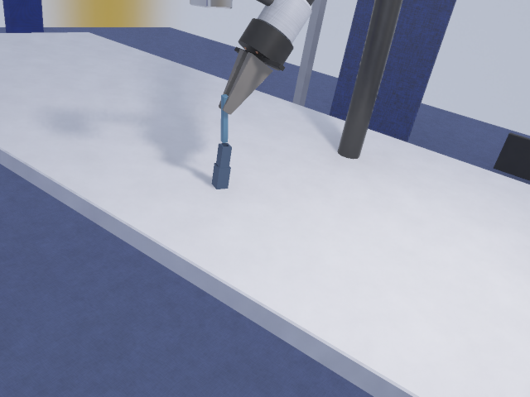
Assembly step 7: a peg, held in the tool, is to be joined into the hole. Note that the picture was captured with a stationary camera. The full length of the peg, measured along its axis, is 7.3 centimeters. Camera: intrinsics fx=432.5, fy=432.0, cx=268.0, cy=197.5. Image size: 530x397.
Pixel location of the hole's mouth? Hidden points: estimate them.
(225, 145)
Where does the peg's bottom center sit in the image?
(224, 141)
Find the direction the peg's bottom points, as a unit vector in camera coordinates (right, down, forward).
[-0.07, 0.80, 0.60]
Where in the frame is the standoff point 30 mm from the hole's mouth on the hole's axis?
(227, 125)
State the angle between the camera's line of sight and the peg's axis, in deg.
60
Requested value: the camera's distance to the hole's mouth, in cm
64.5 cm
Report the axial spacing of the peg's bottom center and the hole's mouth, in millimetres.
2
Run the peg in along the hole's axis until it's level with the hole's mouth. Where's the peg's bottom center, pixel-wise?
(224, 143)
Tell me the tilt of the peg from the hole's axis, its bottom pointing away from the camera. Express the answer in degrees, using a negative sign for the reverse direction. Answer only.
9
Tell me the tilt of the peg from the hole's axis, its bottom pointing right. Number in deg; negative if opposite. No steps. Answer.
6
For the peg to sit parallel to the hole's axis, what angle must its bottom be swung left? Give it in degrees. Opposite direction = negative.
6
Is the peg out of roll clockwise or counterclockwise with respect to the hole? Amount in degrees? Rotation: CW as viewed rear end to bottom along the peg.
Unclear from this view: somewhere between 69° clockwise and 11° counterclockwise. I'd look again from closer, or from another side.
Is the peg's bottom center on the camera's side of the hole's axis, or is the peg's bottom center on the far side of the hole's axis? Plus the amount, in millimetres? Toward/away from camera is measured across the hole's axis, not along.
Can't tell exactly from this view: probably between 3 mm to the camera's side and 14 mm to the far side. A closer look or another angle would help.
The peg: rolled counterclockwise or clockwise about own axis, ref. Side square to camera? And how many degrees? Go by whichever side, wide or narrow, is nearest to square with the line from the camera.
Unclear from this view: somewhere between 2° counterclockwise and 82° counterclockwise. I'd look again from closer, or from another side.
